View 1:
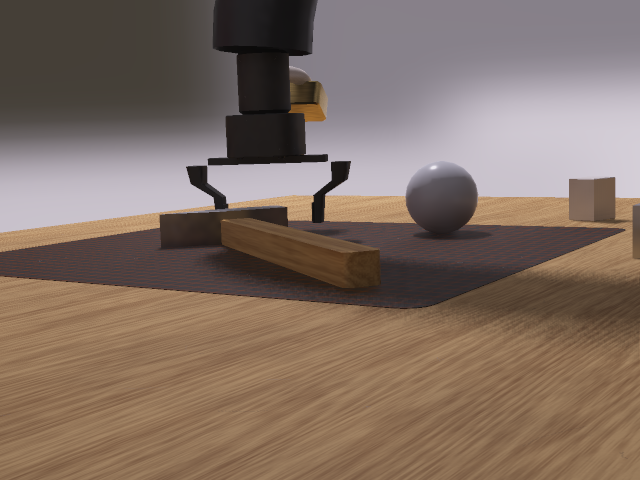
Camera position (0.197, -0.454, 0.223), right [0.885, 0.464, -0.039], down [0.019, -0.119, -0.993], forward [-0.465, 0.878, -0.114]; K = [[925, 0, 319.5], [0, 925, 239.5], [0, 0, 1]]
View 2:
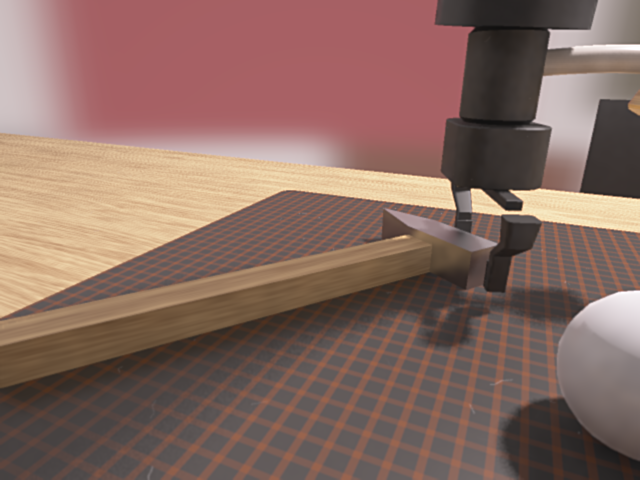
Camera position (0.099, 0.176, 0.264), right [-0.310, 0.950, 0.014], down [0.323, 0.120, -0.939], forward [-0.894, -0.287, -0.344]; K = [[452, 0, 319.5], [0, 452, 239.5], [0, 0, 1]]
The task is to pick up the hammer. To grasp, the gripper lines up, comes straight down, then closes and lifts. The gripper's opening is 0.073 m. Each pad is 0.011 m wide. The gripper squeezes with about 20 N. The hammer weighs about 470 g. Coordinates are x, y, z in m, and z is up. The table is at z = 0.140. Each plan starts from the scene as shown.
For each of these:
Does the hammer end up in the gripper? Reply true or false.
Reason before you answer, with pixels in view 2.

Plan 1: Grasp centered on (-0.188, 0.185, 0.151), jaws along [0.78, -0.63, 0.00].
Open fingertips: (429, 276) and (504, 253)
Their height above the table: 0.011 m
Way in: clear.
The fingers overlap it by 0.015 m from their tips.
Width at the pads: 0.025 m
Once gripped, the pads press on it head-on.
Weight: about 470 g
Center of mass: (415, 252), 0.035 m horizontally from the middle of where it's gripped
The pads can hold that.
Answer: true

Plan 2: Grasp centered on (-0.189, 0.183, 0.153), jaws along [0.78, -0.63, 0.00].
Open fingertips: (424, 271) and (500, 249)
Their height above the table: 0.013 m
Way in: clear.
The fingers overlap it by 0.013 m from their tips.
Width at the pads: 0.025 m
Once gripped, the pads press on it head-on.
Weight: about 470 g
Center of mass: (415, 252), 0.032 m horizontally from the middle of where it's gripped
The pads can hold that.
Answer: true
